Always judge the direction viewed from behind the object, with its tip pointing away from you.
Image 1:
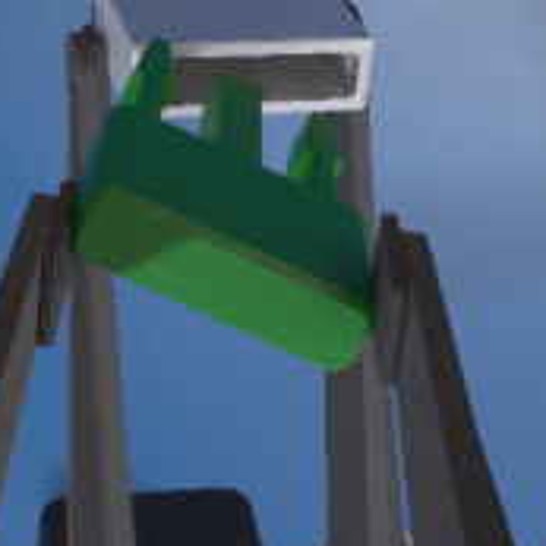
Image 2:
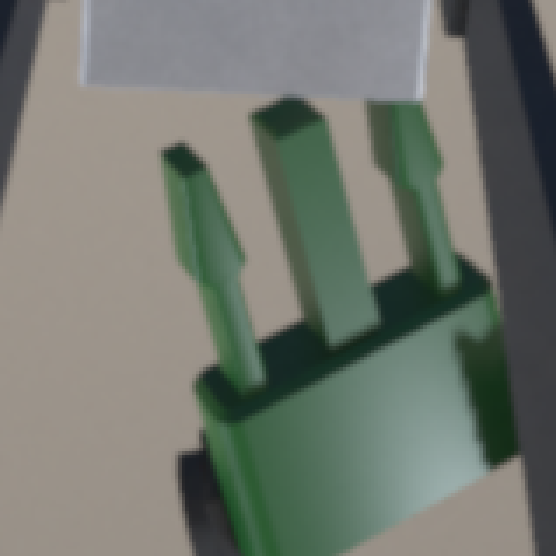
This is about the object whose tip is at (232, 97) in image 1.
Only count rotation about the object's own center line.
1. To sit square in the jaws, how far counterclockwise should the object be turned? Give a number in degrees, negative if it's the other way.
20.8
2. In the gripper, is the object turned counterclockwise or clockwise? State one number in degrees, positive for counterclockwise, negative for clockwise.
-20.8
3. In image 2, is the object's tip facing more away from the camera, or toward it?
toward
